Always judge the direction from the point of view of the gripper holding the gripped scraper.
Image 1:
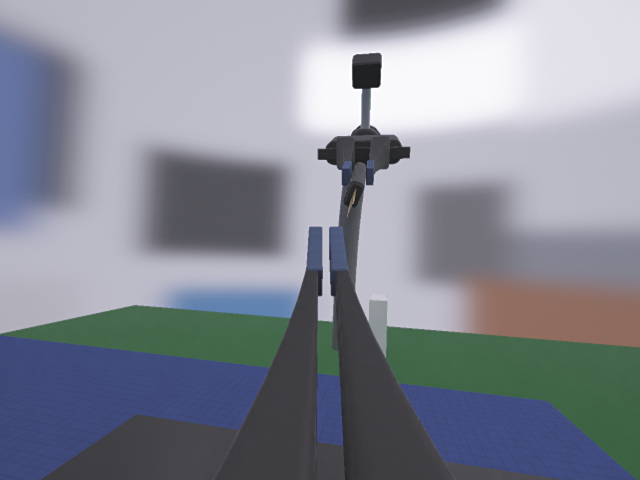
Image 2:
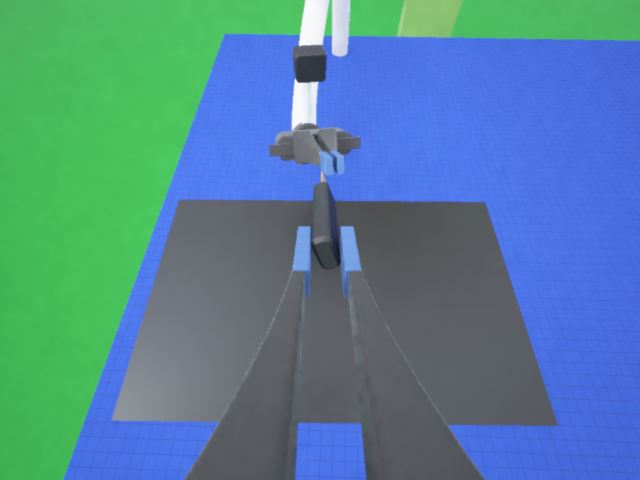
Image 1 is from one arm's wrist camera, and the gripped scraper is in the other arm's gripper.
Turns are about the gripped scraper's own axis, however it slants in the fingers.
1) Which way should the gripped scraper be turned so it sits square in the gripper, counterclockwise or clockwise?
clockwise
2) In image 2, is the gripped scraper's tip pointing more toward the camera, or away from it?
away
